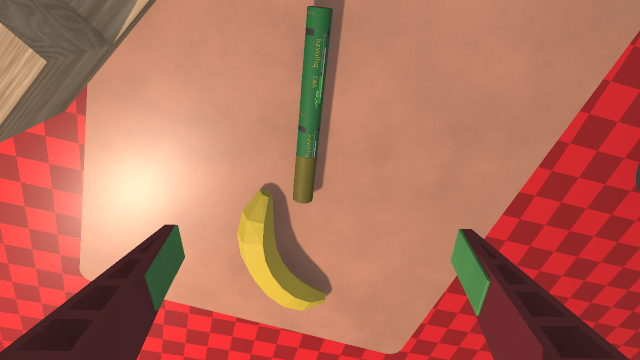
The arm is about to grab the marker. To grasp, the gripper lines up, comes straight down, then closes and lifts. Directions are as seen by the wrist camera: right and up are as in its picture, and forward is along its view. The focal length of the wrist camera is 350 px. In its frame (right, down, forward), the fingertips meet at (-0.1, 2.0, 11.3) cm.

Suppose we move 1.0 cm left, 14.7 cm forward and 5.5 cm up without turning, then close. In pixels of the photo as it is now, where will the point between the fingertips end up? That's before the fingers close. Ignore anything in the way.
(305, 133)

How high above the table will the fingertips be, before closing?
0.5 cm

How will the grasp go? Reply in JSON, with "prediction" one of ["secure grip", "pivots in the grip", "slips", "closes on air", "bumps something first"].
{"prediction": "secure grip"}

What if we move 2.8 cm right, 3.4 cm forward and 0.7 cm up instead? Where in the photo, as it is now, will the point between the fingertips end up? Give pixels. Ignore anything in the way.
(386, 212)

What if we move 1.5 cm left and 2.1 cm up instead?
(272, 178)

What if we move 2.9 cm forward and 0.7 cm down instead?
(318, 246)
